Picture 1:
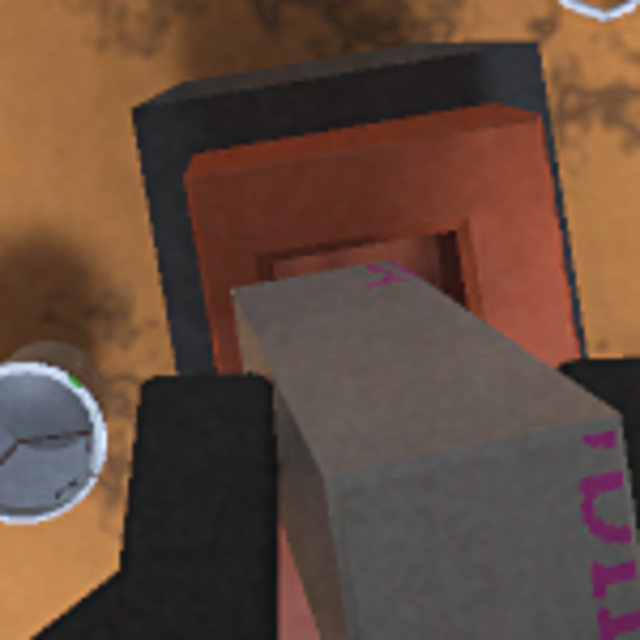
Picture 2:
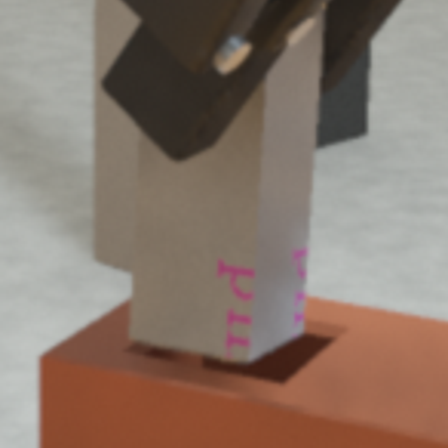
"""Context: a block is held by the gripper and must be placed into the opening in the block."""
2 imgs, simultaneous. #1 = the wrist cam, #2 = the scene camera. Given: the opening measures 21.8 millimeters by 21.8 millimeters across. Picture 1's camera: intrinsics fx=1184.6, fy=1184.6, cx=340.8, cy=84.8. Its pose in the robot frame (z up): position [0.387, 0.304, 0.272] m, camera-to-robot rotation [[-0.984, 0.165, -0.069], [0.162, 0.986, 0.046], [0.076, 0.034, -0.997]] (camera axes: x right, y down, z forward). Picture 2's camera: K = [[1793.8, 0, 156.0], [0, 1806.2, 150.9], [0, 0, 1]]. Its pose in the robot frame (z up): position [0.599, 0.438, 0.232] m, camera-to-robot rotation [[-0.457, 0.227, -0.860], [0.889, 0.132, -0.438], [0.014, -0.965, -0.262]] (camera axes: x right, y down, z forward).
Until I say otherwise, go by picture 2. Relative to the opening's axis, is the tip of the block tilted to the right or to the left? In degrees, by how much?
left, 2°

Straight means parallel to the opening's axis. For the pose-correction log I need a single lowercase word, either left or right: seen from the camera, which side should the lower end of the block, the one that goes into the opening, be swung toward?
right

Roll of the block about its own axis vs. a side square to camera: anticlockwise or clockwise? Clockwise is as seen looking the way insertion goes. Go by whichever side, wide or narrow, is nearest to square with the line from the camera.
clockwise

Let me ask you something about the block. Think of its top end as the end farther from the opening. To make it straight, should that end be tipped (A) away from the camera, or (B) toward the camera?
B

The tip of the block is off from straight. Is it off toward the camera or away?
toward

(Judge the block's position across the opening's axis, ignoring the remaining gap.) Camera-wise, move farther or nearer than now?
Farther

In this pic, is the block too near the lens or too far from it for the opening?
Too near

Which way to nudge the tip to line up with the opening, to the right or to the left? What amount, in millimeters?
right, 3.1 mm

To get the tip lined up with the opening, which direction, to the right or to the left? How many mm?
right, 3.1 mm

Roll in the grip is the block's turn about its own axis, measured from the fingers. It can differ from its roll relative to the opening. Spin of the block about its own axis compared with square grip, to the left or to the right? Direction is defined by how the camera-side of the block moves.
right
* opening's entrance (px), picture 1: [379, 342]
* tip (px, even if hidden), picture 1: [323, 353]
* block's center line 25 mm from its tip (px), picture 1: [368, 415]
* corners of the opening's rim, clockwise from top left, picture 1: [269, 265], [458, 232], [487, 417], [301, 453]
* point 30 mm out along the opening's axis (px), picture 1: [416, 427]
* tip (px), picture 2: [217, 339]
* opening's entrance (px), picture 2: [238, 339]
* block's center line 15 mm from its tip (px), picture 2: [223, 234]
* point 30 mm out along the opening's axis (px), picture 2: [244, 136]
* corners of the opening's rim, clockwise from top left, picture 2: [136, 350], [203, 303], [337, 328], [278, 379]
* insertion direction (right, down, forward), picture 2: [-0.01, 0.96, 0.26]
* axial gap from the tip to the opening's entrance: 2.0 mm
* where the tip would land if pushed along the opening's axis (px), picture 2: [216, 353]
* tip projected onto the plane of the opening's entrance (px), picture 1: [322, 348]

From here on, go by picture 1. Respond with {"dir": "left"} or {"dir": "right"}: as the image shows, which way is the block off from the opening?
{"dir": "left"}
